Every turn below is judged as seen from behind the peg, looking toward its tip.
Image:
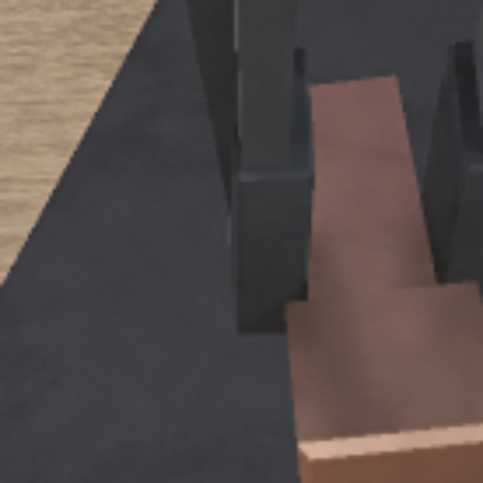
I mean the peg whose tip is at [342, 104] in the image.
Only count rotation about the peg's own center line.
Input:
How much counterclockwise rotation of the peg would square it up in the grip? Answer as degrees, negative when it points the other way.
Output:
-5

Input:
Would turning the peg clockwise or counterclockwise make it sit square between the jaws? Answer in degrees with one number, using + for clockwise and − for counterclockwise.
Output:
+5
